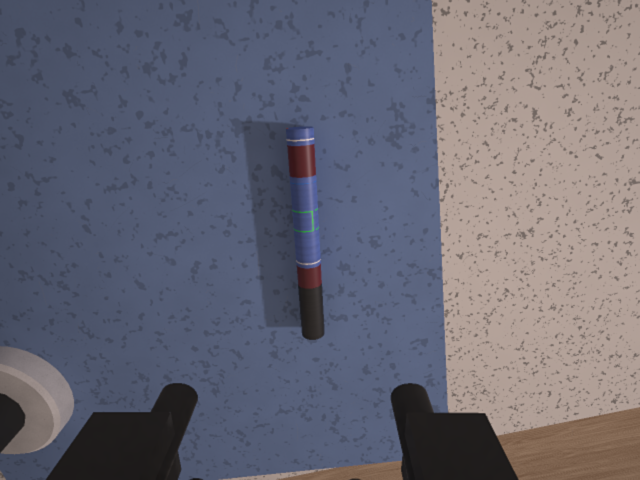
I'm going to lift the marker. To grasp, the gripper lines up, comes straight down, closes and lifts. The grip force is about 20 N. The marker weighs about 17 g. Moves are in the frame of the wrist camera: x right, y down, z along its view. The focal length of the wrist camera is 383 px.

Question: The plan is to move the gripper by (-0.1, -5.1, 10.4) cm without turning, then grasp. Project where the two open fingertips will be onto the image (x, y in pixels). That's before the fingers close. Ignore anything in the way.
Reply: (249, 247) and (357, 247)

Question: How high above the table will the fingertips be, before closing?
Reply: 1.5 cm

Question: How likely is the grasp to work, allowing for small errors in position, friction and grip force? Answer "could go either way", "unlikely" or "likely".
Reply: unlikely

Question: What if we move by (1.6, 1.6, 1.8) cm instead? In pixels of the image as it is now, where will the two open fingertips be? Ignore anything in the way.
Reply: (251, 417) and (420, 418)

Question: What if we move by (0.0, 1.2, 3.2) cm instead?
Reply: (221, 393) and (376, 393)
